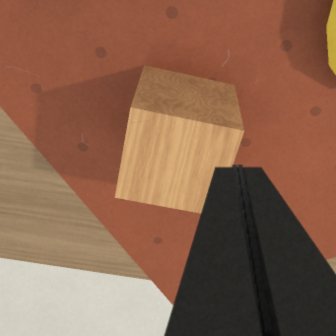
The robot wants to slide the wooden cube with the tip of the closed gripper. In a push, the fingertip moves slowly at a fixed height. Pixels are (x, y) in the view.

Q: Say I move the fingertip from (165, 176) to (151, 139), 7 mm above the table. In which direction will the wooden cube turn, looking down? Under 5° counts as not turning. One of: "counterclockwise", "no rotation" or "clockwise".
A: clockwise
